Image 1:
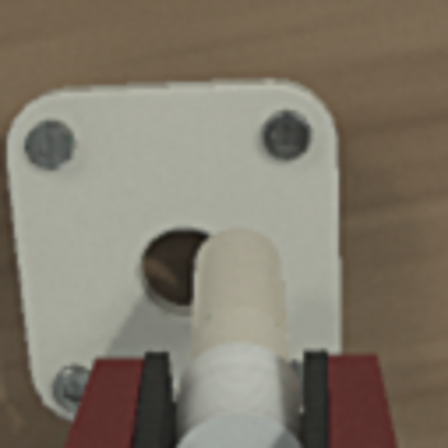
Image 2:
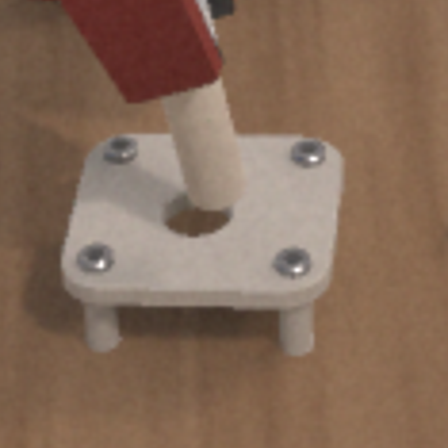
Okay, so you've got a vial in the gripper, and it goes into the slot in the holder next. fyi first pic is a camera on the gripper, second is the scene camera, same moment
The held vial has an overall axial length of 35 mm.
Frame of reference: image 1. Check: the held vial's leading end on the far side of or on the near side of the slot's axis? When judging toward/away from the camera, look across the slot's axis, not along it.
Near side

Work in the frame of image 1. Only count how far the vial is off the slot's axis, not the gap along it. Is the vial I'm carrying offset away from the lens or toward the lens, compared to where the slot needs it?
It's offset toward the lens.

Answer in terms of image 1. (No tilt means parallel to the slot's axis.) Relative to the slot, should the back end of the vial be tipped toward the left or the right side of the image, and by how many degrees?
Toward the left side, 5 degrees

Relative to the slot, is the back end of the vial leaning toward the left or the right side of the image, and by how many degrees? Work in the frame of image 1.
Toward the right side, 5 degrees

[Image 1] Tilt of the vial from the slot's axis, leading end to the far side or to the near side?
Near side

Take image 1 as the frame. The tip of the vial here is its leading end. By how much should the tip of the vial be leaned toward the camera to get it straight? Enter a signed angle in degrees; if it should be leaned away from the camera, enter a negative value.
-7°
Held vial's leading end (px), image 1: (238, 262)
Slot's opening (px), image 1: (184, 274)
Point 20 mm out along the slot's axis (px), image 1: (165, 345)
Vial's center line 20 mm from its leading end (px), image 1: (238, 366)
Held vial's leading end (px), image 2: (218, 192)
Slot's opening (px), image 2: (196, 212)
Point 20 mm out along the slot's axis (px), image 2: (188, 108)
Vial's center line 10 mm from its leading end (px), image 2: (205, 141)
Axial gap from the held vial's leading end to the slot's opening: 10 mm
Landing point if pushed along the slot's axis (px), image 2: (222, 242)
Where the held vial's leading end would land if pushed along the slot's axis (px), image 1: (243, 233)
